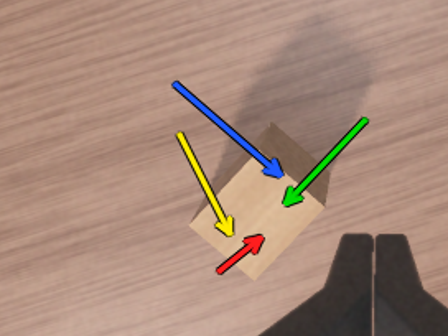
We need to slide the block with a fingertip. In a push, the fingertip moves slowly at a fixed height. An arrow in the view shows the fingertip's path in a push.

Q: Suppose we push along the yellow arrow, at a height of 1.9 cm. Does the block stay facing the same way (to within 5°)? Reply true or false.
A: false
